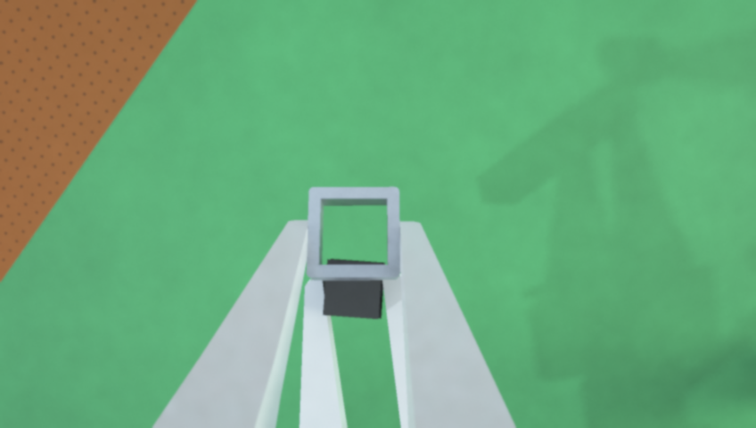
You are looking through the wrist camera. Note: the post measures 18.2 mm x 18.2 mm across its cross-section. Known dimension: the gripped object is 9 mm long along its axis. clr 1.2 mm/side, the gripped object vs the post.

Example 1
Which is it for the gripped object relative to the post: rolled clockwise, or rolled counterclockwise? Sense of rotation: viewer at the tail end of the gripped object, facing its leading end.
counterclockwise
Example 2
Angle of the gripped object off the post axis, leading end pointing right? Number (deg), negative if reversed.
-1
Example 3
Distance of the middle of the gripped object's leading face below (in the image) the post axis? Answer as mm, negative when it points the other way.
-16.6
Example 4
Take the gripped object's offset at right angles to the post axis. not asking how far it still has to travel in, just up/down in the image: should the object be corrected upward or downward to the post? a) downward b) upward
a
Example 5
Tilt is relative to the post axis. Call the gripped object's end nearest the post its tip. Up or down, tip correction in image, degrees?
Up 6°
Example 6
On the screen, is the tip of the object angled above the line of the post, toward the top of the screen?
No
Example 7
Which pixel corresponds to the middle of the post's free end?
(352, 289)
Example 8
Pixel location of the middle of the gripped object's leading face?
(354, 236)
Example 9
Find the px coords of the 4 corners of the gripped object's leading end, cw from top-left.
(312, 195), (397, 194), (399, 280), (310, 280)
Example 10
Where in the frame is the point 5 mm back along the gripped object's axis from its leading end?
(354, 233)
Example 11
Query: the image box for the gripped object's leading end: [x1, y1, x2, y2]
[310, 194, 399, 280]
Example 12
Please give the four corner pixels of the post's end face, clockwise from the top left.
(327, 259), (382, 263), (378, 319), (322, 315)
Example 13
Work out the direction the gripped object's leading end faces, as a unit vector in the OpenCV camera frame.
[0.00, 0.24, 0.97]
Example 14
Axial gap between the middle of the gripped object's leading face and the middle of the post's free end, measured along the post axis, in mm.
Can't tell exactly when looking along the axis: about 2 to 19 mm. A side view would settle it.
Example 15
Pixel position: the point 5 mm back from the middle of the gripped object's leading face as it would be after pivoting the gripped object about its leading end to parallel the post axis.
(354, 235)
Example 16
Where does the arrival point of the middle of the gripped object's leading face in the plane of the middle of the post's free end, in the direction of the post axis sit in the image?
(355, 238)
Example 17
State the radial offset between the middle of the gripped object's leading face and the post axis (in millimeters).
16.6 mm
